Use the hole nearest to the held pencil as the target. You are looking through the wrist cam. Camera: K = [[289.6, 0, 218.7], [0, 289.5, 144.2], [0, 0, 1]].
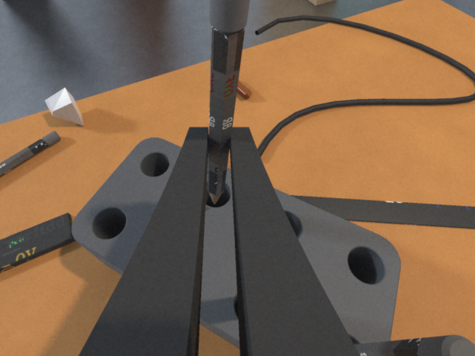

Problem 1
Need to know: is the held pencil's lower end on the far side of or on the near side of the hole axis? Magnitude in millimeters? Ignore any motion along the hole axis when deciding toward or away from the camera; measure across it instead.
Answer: near side, 8.8 mm
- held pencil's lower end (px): x=214, y=203
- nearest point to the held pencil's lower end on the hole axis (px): x=215, y=187
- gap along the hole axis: 5.8 mm

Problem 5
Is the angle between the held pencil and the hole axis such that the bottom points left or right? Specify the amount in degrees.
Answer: left, 2.5°
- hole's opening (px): x=215, y=192
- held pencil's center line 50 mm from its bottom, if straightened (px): x=212, y=143

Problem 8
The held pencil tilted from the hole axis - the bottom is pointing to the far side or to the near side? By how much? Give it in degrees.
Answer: far side, 0.9°
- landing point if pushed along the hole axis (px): x=214, y=208
